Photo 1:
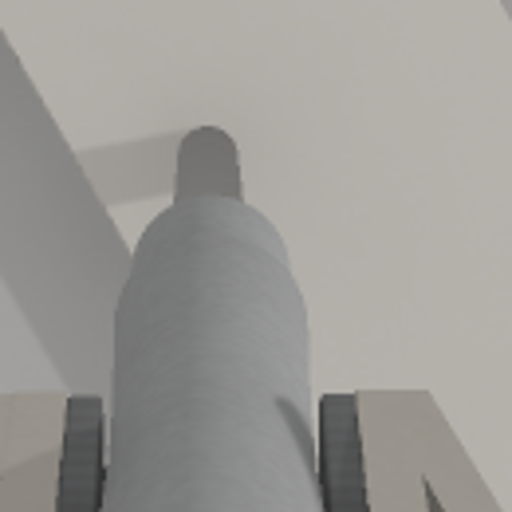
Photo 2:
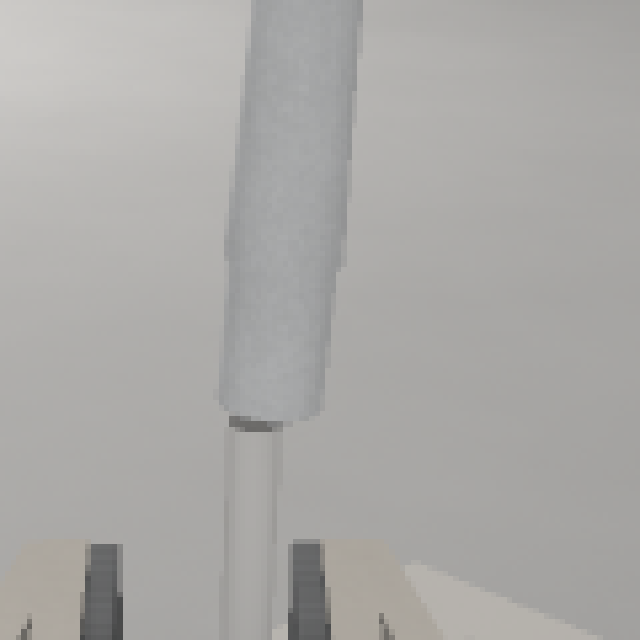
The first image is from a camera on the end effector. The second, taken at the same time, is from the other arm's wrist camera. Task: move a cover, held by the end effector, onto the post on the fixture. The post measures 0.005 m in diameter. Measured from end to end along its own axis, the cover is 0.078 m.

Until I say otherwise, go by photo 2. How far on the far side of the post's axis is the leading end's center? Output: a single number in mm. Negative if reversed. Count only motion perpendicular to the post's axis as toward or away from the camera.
0.5
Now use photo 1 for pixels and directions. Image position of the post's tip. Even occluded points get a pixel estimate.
(209, 246)
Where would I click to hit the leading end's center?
(210, 271)
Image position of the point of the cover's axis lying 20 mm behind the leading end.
(211, 354)
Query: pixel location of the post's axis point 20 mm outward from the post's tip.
(210, 307)
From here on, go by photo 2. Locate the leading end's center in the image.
(269, 405)
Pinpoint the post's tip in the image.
(254, 422)
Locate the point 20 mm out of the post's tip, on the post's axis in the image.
(263, 215)
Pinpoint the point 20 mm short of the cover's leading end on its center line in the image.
(288, 197)
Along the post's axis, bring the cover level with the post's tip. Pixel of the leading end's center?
(268, 420)
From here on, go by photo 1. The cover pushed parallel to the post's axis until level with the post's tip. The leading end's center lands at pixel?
(210, 267)
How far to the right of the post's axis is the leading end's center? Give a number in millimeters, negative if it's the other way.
0.1
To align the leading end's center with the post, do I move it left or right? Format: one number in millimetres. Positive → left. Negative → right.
0.1
